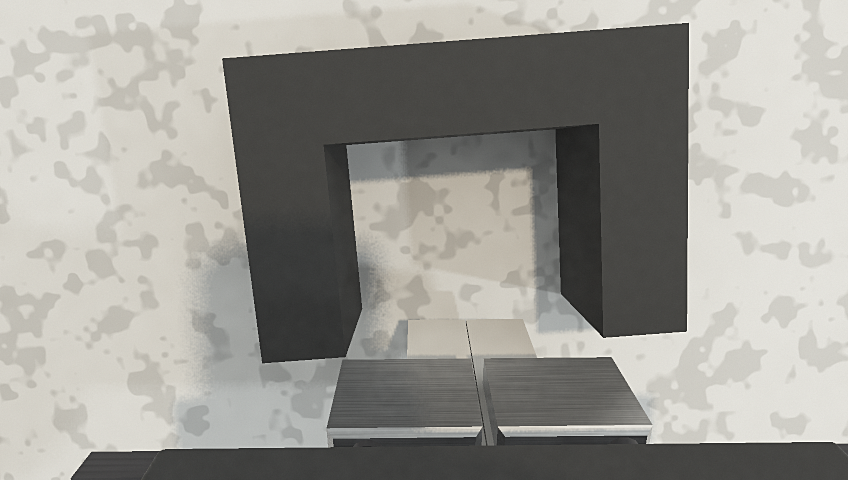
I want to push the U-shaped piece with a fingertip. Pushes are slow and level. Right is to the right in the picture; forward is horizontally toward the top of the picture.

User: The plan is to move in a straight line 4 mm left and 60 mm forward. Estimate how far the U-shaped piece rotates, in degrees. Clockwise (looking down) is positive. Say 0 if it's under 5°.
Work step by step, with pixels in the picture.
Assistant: The push goes from (464, 341) to (447, 66).
In the picture, it goes mostly up.
The center of mass is at (457, 164).
The push's line passes through the center of mass.
Pushing up, through the center of mass, slides it with almost no turn.
Answer: 0
